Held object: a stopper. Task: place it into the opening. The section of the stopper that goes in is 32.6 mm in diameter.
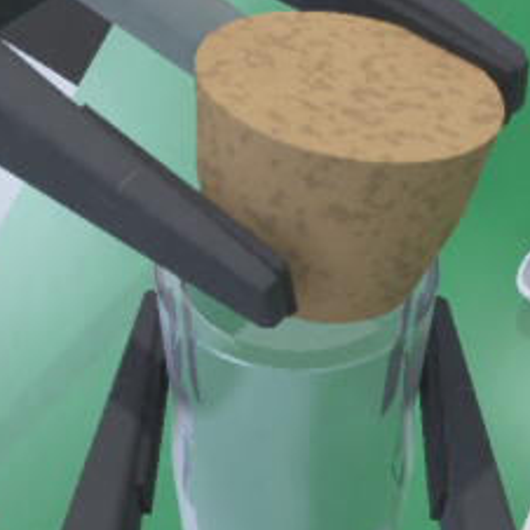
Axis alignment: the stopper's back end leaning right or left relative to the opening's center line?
right
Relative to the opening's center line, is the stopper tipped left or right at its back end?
right
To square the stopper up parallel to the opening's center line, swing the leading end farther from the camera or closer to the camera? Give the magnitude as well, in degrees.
9 degrees farther
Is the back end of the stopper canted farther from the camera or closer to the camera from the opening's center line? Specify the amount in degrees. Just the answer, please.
9 degrees farther
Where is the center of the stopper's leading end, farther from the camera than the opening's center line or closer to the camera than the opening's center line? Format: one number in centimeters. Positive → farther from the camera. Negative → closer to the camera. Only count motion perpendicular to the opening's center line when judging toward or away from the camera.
-0.80
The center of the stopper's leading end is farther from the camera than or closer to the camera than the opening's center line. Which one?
closer
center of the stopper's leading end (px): (316, 252)
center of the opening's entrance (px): (297, 257)
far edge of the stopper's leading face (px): (315, 194)
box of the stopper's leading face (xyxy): [212, 193, 418, 323]
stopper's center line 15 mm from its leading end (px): (336, 152)
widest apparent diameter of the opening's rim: 238 px
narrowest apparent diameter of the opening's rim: 172 px
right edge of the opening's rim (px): (416, 261)
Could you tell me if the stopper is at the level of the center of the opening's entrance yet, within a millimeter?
no
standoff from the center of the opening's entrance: 0.92 cm
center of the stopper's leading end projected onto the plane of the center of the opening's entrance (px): (314, 300)
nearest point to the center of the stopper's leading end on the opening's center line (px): (298, 209)
